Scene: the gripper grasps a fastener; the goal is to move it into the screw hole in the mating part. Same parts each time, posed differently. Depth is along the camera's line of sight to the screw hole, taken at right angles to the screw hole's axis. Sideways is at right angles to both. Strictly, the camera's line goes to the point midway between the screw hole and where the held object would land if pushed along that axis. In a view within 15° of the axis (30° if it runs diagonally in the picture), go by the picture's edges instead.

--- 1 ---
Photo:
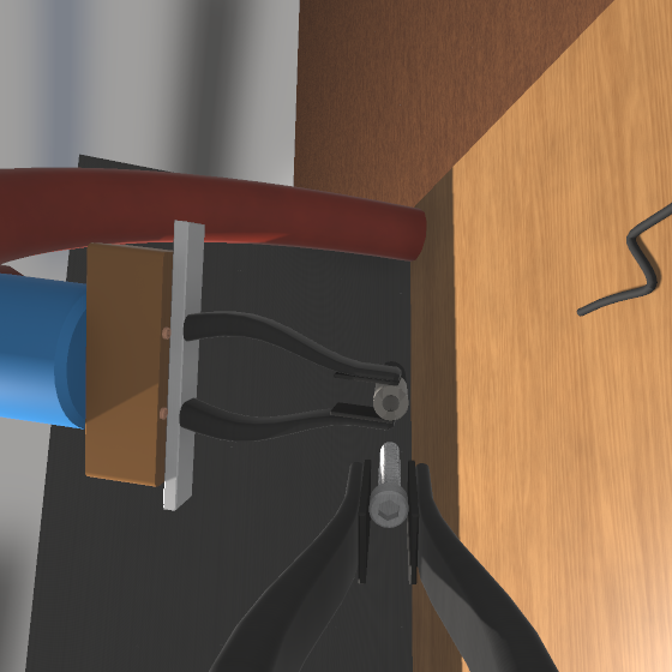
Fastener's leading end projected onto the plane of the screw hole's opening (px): x=390, y=403
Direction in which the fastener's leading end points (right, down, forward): [0.00, -0.21, 0.98]

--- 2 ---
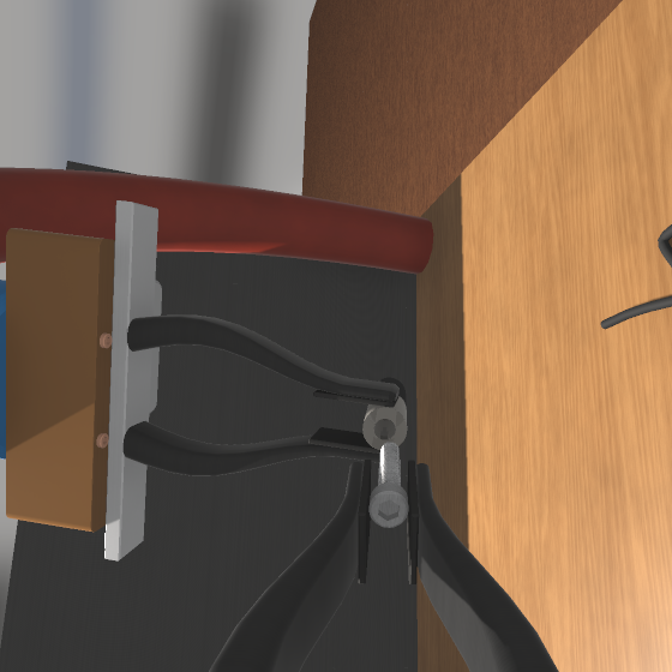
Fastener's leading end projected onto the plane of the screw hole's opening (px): x=390, y=441
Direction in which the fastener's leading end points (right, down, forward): [0.00, -0.21, 0.98]

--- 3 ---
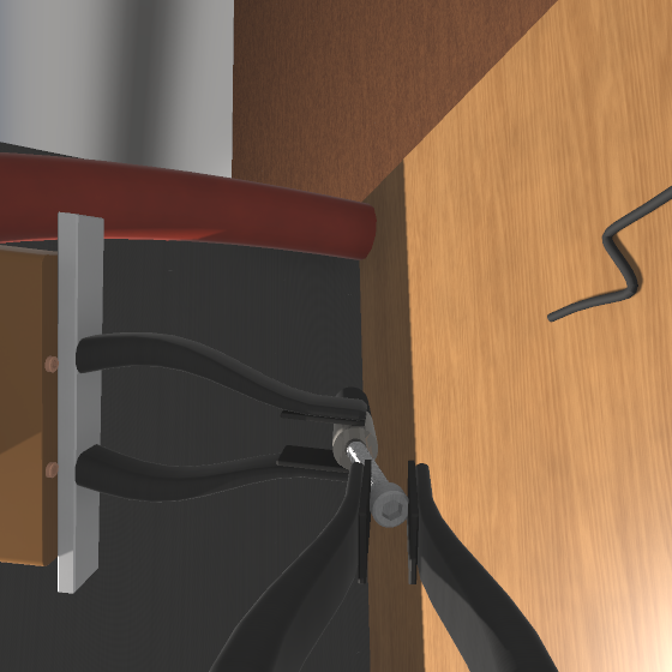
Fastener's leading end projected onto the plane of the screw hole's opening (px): x=355, y=442
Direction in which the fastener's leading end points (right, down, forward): [-0.25, -0.21, 0.94]

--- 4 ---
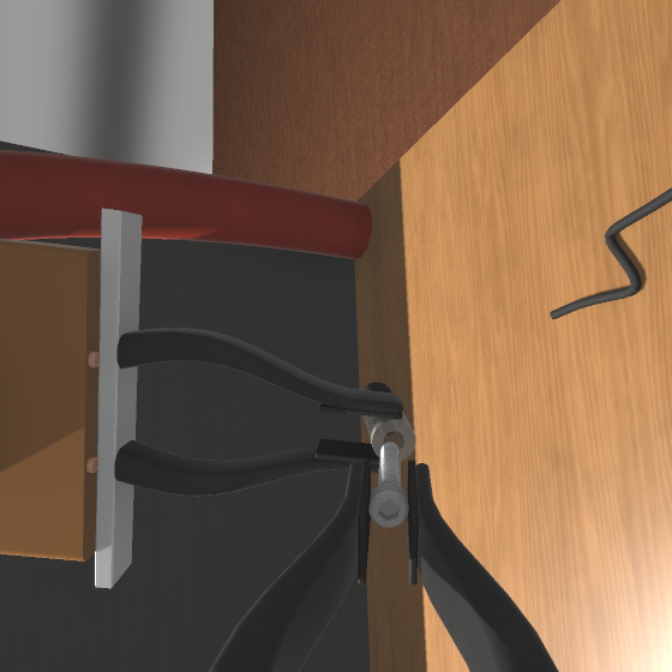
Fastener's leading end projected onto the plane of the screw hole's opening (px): x=385, y=440
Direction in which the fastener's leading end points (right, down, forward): [0.00, -0.21, 0.98]

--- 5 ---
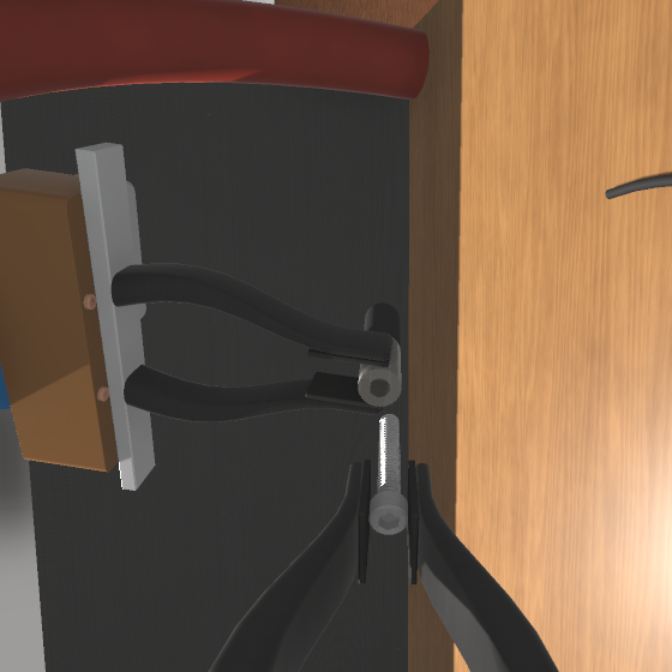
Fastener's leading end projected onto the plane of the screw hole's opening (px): x=389, y=388
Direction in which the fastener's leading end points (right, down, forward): [0.00, -0.48, 0.87]

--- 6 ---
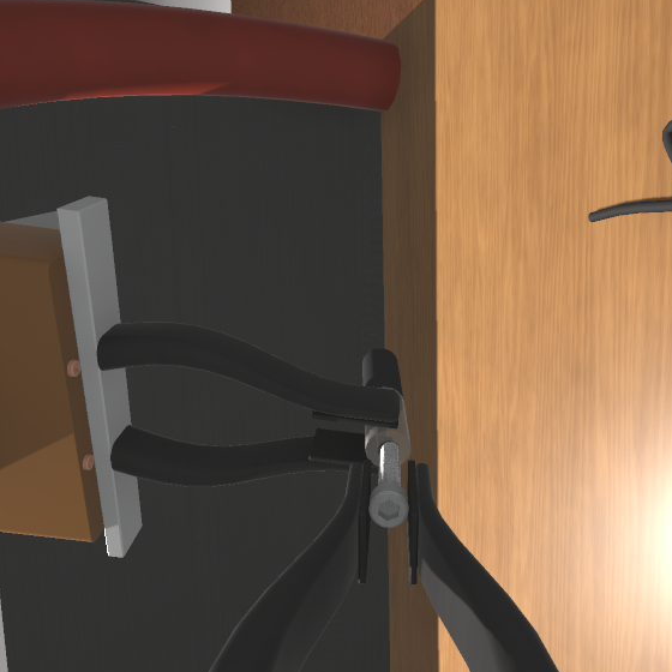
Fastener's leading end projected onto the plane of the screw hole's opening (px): x=389, y=442
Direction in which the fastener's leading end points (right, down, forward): [0.00, -0.21, 0.98]

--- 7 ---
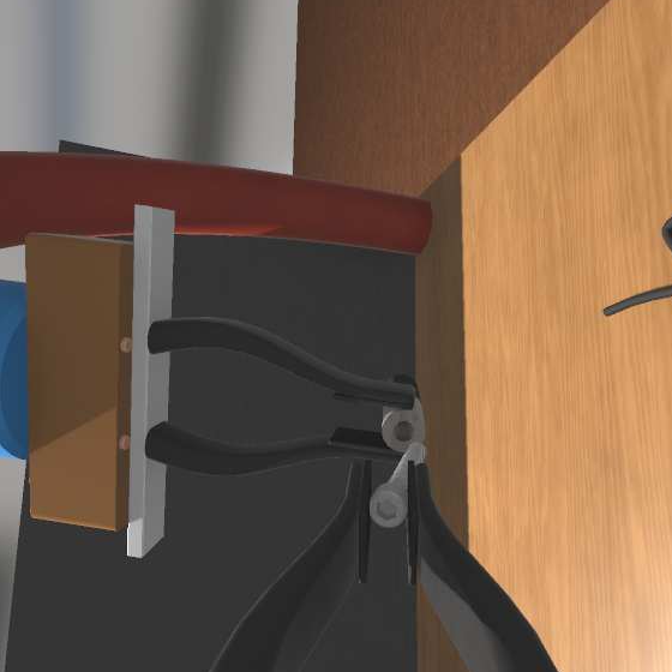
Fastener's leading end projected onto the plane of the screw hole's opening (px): x=415, y=435
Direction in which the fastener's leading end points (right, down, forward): [0.21, -0.21, 0.96]
